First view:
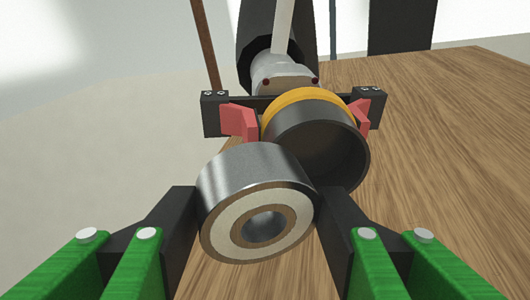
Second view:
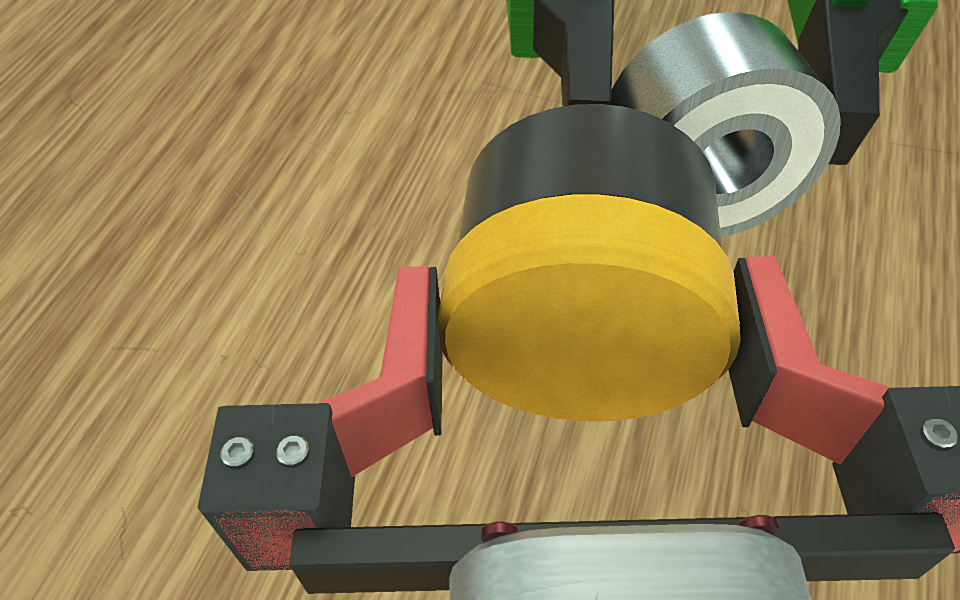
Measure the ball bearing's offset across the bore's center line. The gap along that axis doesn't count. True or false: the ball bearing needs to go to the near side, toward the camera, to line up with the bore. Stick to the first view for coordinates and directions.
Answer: False

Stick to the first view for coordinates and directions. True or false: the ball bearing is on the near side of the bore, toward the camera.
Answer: True

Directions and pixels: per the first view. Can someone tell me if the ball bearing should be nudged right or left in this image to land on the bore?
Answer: It should be nudged right.

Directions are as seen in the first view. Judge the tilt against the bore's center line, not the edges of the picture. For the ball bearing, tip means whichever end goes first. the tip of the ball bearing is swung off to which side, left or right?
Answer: left

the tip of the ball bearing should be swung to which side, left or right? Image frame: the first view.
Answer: right

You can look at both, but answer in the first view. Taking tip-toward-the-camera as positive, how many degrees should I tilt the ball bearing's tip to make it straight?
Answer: -6 degrees

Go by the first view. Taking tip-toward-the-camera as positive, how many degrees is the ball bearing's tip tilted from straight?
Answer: 6 degrees

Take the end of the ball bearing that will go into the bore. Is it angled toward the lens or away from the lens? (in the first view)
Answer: Toward the lens
